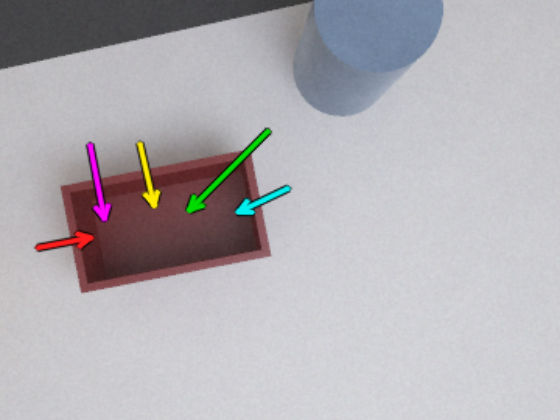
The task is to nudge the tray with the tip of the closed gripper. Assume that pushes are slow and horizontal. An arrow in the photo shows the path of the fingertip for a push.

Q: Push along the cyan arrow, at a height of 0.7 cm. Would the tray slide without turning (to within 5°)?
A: Yes.
